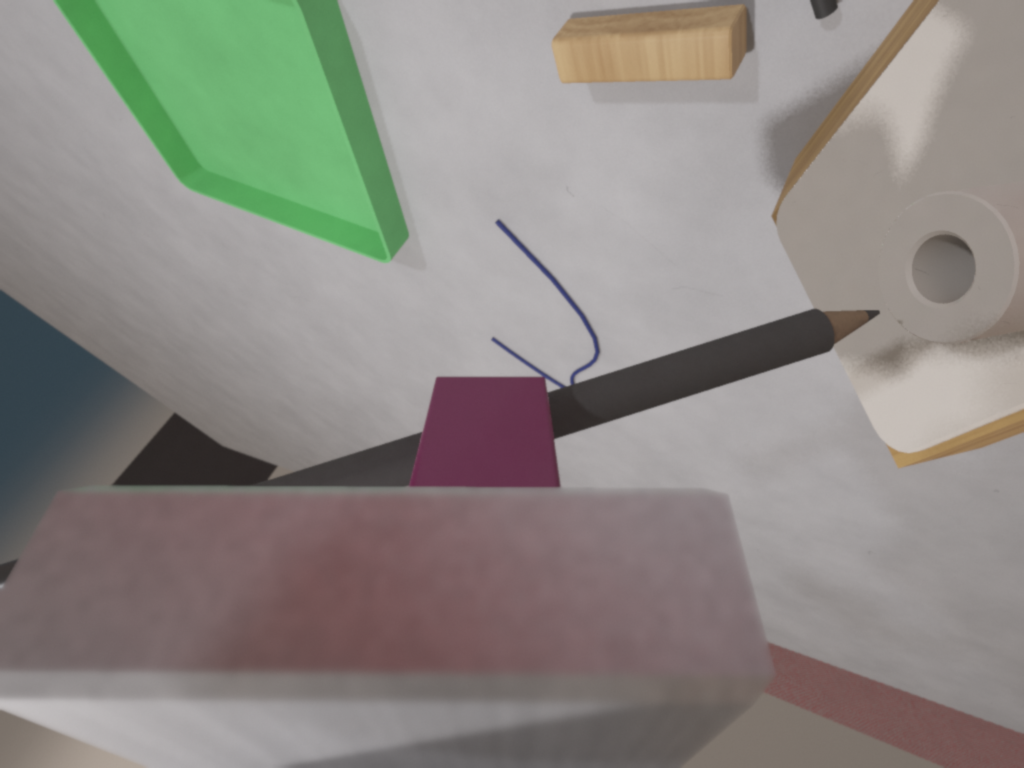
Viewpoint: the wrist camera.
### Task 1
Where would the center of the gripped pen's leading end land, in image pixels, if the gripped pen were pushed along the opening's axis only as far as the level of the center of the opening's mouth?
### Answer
(946, 300)
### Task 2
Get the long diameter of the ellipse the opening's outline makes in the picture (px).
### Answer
69 px
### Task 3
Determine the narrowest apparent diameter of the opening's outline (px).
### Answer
63 px
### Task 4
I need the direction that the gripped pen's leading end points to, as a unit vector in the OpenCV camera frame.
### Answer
[0.95, -0.30, 0.05]
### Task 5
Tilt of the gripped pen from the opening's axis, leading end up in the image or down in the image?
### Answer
up
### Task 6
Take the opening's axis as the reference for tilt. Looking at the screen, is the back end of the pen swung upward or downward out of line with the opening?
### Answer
downward
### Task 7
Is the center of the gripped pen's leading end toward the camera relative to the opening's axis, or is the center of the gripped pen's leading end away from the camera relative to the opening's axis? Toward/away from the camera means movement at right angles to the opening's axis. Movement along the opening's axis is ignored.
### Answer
toward
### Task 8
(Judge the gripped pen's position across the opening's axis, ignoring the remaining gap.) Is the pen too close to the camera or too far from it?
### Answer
Too close
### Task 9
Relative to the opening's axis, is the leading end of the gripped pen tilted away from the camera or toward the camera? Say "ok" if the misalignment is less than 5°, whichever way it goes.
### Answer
toward
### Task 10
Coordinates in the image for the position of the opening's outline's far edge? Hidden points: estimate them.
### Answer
(908, 275)
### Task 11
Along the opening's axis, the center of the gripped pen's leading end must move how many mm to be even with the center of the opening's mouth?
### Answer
14 mm
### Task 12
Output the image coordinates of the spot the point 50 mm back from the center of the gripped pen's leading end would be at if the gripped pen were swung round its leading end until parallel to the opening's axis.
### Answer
(589, 363)
